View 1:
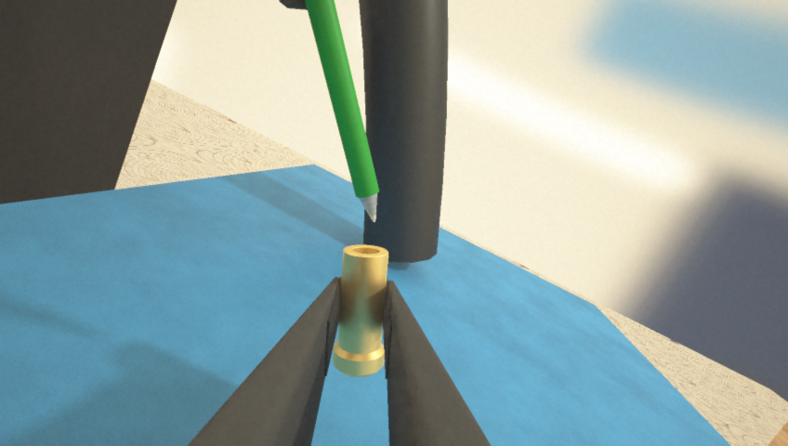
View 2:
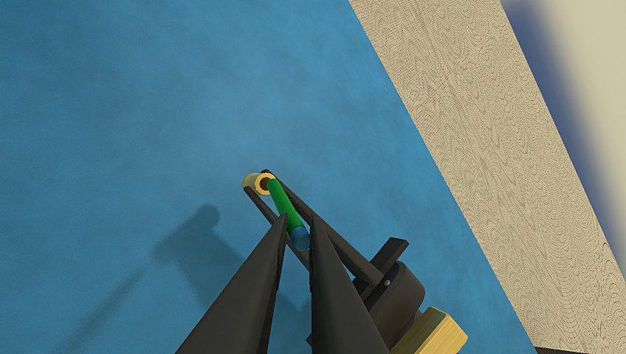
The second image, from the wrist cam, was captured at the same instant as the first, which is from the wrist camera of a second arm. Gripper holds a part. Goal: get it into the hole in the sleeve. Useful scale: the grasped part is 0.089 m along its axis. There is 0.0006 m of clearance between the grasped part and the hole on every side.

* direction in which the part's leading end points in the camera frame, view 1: [0.20, 0.90, 0.38]
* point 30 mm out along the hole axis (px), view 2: [277, 183]
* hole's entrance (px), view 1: [366, 250]
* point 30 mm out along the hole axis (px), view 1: [371, 165]
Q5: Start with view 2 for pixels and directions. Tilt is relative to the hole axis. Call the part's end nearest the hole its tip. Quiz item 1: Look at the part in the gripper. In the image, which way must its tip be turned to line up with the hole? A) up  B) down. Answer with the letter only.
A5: B
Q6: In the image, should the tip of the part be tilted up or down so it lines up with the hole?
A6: down
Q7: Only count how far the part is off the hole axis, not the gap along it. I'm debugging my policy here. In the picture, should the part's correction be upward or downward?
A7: Downward
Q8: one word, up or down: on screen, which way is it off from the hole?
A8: up
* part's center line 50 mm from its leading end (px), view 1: [338, 77]
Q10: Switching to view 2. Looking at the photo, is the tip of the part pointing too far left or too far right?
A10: It's pointing too far right.
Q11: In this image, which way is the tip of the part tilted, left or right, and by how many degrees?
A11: Right, 4.2 degrees
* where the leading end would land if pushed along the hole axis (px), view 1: [372, 249]
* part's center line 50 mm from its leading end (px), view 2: [285, 208]
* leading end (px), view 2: [270, 179]
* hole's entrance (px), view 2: [266, 184]
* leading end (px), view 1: [374, 221]
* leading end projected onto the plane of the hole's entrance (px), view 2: [266, 179]
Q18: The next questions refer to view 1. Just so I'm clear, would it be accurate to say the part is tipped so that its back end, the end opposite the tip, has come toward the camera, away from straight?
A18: Yes
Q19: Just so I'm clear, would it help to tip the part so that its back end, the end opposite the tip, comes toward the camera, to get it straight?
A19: No
